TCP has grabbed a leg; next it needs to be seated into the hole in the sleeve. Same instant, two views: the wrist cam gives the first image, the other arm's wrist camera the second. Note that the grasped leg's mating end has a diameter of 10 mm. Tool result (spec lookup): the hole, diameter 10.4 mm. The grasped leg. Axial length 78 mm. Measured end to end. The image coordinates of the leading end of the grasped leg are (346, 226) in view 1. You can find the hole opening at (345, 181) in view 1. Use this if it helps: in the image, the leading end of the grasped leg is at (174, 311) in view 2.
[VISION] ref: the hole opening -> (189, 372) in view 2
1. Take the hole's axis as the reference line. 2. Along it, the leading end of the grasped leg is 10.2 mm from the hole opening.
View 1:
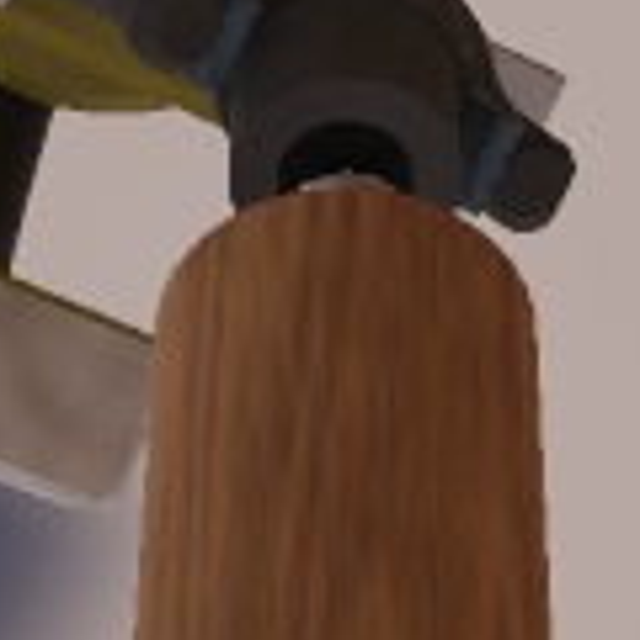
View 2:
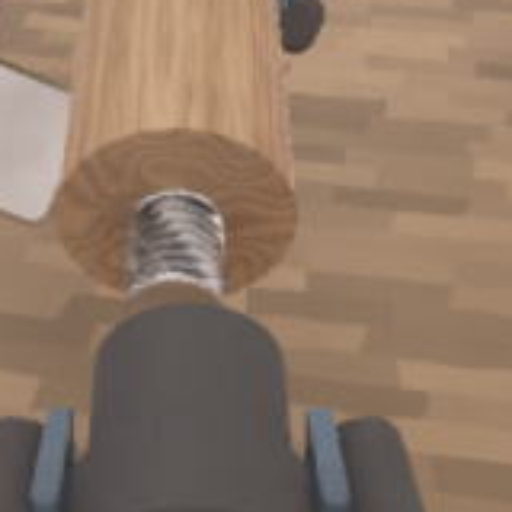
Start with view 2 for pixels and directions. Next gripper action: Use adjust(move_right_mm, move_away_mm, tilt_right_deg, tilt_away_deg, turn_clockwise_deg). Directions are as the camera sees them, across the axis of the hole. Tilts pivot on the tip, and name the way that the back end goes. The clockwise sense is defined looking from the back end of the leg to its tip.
adjust(1.4, -2.2, 0, 4, 0)
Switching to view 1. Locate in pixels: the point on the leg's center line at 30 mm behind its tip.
(343, 524)
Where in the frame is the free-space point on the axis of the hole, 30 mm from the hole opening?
(356, 428)
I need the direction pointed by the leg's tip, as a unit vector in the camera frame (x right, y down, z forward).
[0.02, -0.69, 0.72]
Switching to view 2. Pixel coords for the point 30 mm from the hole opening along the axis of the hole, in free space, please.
(189, 169)
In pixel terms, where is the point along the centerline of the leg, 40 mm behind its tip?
(179, 58)
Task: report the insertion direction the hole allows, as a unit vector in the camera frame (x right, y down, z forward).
[0.00, 0.65, -0.76]
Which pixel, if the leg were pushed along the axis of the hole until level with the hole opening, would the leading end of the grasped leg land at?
(174, 388)
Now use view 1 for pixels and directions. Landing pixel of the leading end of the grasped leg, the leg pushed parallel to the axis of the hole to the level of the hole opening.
(343, 151)
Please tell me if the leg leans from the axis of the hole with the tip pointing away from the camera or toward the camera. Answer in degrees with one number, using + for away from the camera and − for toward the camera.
-4
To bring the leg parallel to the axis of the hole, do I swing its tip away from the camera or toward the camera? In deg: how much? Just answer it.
Away, 4 degrees
